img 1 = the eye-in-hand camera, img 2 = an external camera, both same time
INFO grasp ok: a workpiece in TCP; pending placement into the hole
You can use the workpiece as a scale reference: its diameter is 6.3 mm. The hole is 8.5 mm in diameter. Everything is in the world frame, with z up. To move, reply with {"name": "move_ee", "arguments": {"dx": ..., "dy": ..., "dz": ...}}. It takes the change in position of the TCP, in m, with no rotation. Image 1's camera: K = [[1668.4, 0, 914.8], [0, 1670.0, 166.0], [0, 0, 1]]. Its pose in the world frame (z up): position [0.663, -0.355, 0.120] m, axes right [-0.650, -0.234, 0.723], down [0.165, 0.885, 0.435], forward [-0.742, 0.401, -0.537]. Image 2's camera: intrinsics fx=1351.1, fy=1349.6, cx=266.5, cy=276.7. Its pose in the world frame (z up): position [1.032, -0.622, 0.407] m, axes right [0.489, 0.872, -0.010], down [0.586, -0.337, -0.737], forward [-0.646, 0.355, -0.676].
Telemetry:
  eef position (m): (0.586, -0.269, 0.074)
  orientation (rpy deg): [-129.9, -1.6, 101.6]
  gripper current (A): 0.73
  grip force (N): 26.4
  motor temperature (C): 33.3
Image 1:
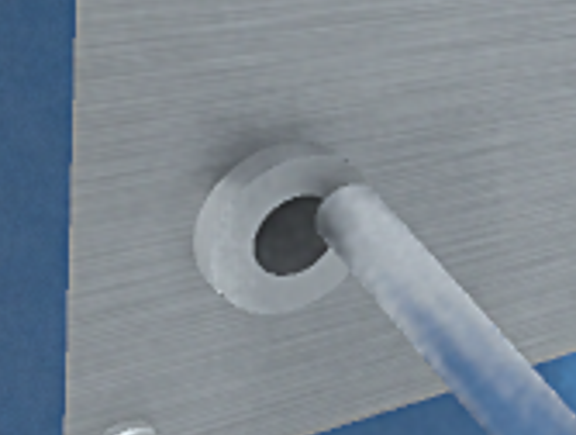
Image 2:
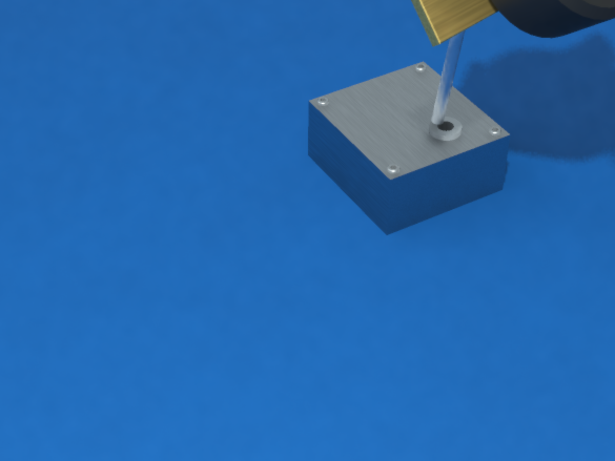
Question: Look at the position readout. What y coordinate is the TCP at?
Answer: -0.269 m
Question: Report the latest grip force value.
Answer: 26.4 N
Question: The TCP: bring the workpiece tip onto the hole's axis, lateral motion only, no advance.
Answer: {"name": "move_ee", "arguments": {"dx": 0.004, "dy": 0.002, "dz": 0.000}}
